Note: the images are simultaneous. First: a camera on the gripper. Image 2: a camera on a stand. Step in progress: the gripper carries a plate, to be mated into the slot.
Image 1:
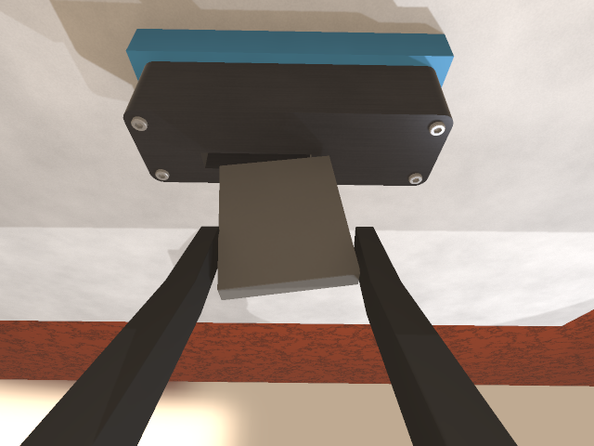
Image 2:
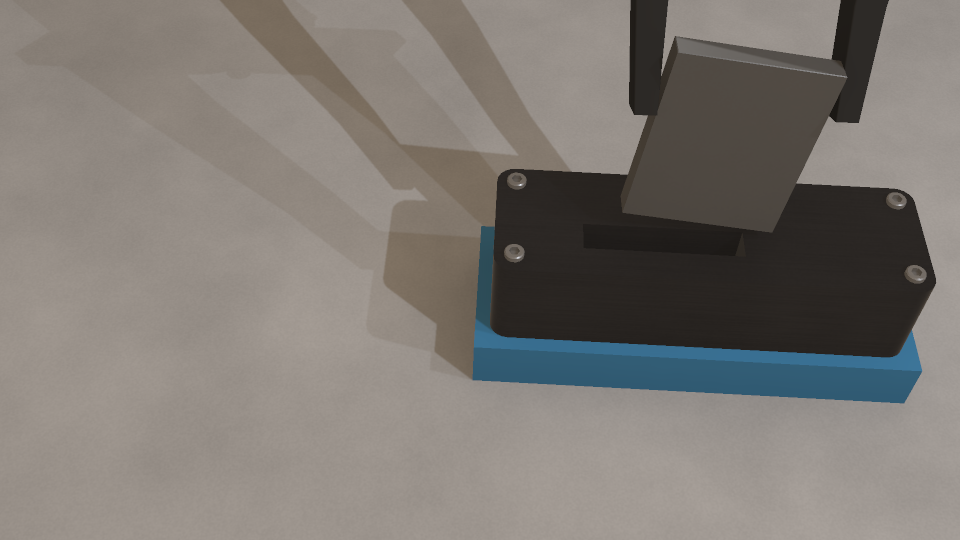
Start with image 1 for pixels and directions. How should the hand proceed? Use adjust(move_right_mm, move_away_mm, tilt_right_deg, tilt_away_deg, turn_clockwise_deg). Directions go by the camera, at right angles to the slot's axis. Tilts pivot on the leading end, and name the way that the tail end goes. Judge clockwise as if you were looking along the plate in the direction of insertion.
adjust(-7.5, 4.9, -7, 5, 1)
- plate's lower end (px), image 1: (275, 166)
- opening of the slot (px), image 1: (256, 161)
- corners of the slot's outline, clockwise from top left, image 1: (200, 152), (311, 154), (310, 169), (204, 168)
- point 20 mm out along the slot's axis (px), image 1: (252, 200)
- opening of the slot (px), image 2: (663, 240)
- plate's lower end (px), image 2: (696, 214)
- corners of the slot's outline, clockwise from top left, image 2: (583, 223), (742, 232), (745, 256), (583, 248)
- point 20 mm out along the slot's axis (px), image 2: (675, 188)
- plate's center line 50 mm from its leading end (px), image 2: (758, 62)
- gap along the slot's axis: 6.4 mm
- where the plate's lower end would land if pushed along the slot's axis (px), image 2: (692, 230)
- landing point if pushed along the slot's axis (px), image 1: (276, 154)

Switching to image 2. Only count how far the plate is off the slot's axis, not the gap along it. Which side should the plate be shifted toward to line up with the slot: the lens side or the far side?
the lens side
